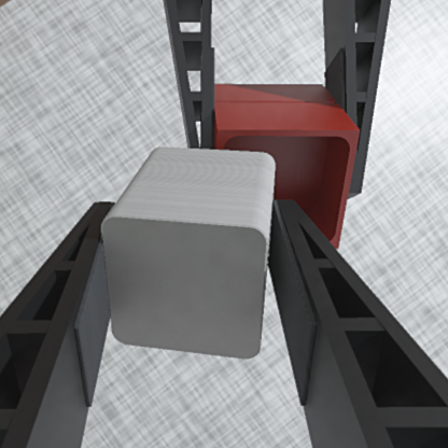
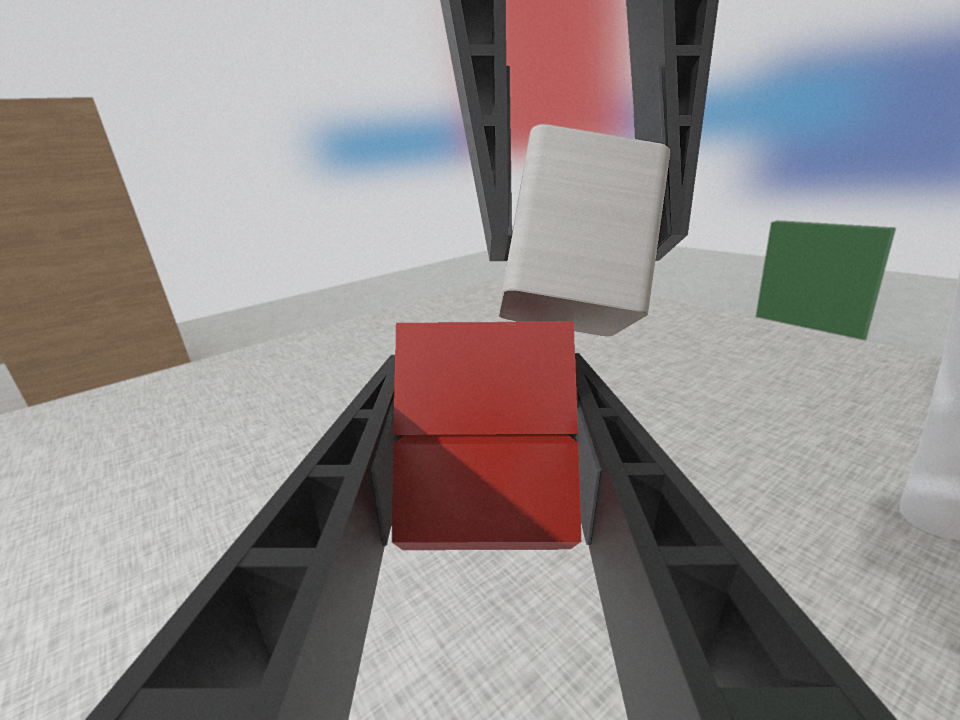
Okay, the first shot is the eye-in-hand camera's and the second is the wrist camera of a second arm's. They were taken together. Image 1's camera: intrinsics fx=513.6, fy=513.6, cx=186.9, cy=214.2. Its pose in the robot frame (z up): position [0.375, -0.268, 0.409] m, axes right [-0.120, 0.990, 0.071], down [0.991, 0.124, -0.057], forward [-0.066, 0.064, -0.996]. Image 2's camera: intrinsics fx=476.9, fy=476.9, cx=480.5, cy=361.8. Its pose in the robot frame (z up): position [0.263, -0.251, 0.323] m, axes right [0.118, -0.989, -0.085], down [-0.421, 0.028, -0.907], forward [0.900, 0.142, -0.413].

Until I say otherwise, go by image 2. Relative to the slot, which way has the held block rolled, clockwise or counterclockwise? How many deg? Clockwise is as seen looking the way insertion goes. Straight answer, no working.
1 degree counterclockwise
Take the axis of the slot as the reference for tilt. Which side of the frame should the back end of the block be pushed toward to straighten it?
Left
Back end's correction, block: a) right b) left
b
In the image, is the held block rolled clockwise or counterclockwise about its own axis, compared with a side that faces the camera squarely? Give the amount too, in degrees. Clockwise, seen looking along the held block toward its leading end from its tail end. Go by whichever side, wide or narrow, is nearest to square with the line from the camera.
8 degrees counterclockwise
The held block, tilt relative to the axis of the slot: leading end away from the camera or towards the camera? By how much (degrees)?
1 degree away
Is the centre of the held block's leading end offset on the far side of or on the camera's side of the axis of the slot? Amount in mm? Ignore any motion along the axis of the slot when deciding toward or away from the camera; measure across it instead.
2 mm to the far side
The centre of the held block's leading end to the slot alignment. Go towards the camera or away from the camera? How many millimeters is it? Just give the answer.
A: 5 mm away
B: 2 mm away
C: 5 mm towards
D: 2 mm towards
D
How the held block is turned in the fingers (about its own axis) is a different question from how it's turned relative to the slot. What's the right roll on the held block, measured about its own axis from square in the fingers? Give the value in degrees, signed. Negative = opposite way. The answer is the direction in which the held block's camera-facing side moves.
0
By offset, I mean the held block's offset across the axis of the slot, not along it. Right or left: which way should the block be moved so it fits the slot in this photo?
left
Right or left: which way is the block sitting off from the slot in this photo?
right
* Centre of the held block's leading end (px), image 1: [210, 206]
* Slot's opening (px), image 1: [281, 193]
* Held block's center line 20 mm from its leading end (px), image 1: [196, 249]
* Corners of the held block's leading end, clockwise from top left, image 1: [149, 145], [276, 152], [268, 263], [154, 252]
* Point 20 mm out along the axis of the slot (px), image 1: [296, 236]
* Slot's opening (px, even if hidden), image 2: [484, 339]
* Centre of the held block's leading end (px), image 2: [564, 316]
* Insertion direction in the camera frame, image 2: [0.01, 0.99, -0.15]
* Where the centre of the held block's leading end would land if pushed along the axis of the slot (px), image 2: [565, 339]
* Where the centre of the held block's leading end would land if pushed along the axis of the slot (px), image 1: [210, 196]
